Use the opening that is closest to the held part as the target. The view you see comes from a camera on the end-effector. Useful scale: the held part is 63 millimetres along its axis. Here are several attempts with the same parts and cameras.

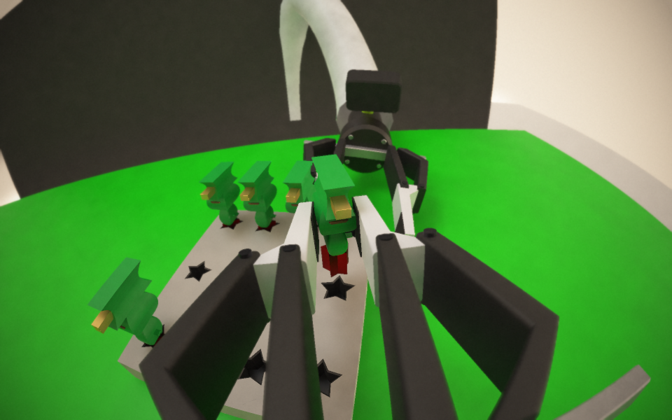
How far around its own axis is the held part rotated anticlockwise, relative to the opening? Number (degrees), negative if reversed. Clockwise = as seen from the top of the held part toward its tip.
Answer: 21
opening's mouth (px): (337, 288)

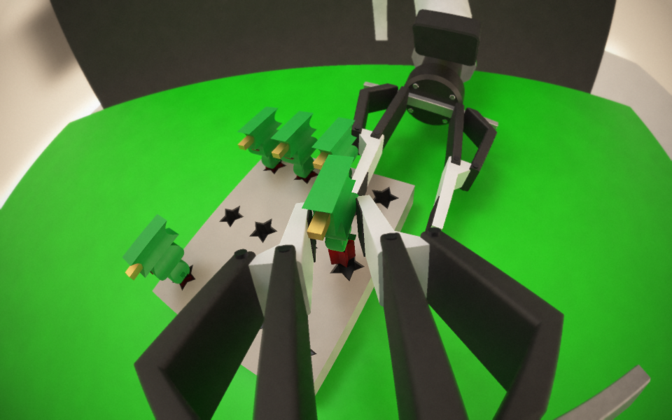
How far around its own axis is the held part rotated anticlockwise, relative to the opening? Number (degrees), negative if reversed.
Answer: 12
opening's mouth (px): (346, 265)

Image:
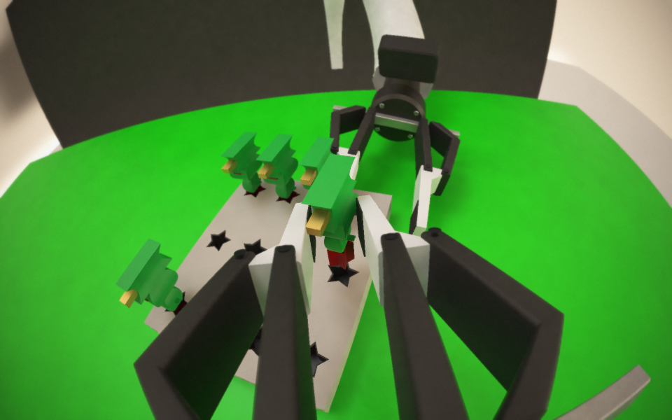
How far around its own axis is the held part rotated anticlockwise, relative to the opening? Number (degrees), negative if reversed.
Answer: 0
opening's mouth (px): (341, 272)

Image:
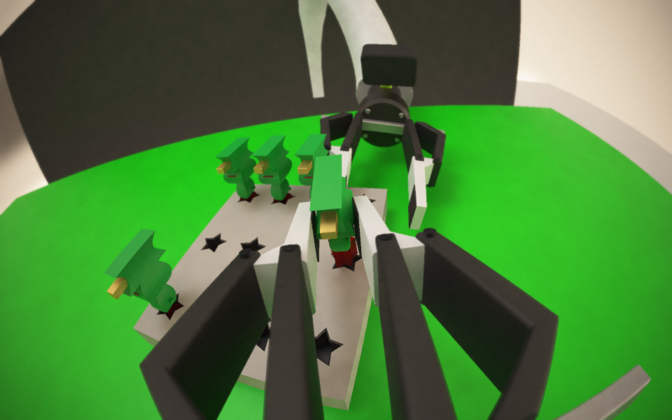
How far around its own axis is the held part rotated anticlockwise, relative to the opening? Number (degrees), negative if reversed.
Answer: 11
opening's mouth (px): (346, 259)

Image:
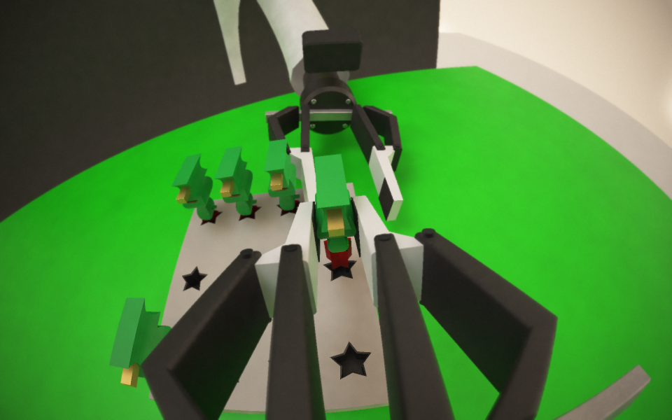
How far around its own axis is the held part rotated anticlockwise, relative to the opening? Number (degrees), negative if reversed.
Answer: 0
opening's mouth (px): (340, 267)

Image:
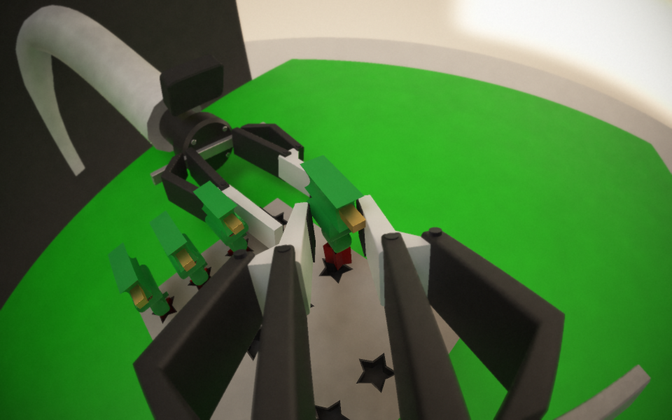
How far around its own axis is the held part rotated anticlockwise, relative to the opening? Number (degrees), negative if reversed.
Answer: -17
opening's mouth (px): (335, 268)

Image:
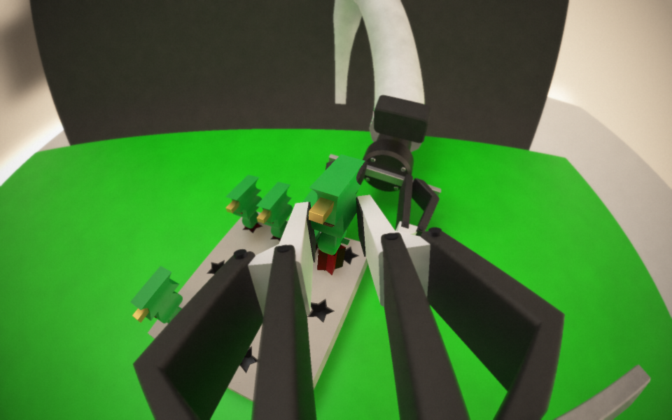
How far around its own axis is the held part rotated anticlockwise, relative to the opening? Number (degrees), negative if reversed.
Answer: -1
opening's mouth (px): (320, 310)

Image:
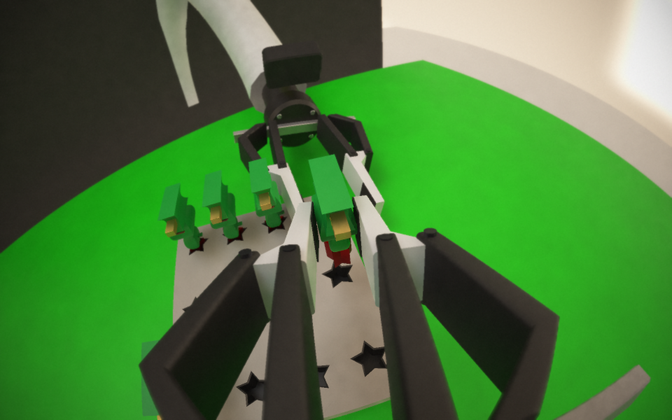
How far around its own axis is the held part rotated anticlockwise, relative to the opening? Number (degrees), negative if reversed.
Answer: -4
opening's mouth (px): (338, 273)
